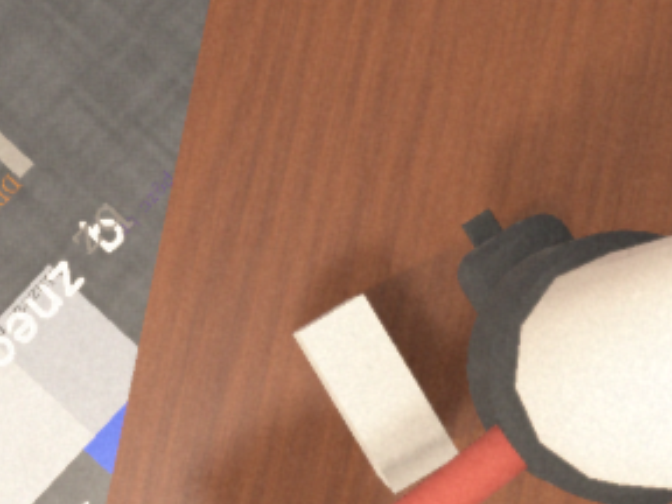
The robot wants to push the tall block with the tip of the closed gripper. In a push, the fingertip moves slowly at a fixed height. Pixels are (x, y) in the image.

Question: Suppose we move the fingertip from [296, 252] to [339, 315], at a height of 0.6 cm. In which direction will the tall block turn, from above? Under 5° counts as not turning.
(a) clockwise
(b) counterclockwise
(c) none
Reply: c
